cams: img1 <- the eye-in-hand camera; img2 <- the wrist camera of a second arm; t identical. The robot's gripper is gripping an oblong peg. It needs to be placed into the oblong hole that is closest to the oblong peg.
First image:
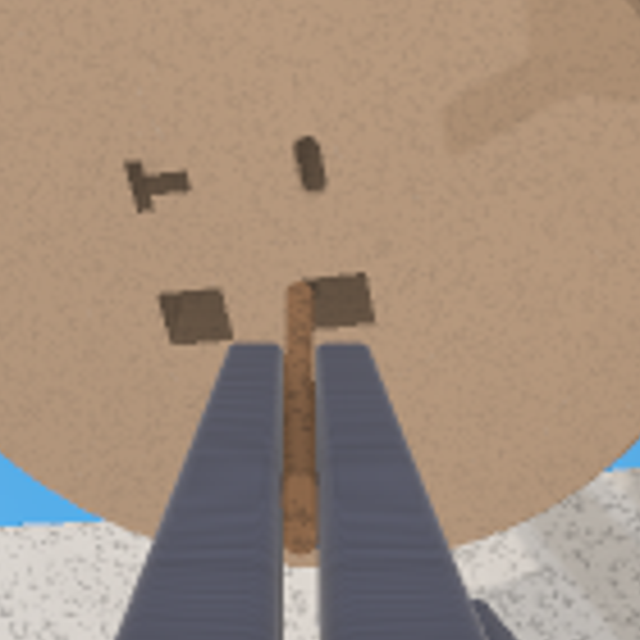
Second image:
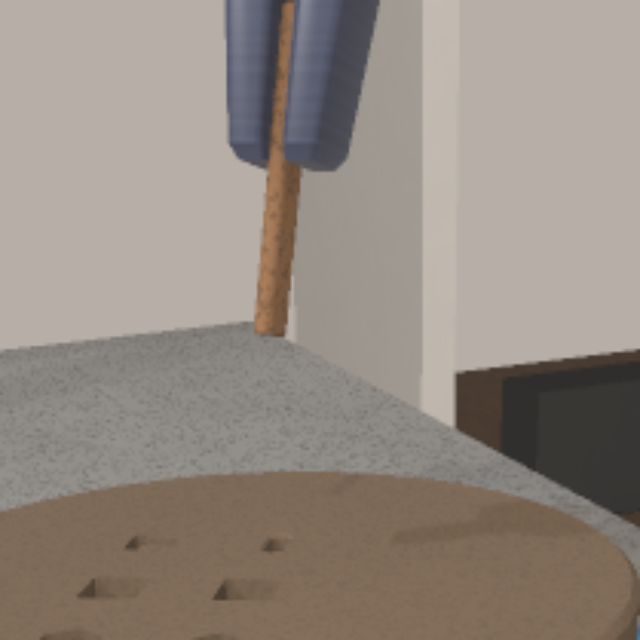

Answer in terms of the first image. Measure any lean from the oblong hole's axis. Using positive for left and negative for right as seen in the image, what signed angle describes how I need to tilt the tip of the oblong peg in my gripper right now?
-2°
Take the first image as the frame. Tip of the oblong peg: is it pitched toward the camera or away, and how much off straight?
Away, 13°
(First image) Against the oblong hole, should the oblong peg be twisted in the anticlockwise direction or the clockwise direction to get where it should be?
anticlockwise
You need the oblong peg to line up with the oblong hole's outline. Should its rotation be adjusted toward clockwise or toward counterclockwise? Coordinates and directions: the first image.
It should be adjusted toward counterclockwise.
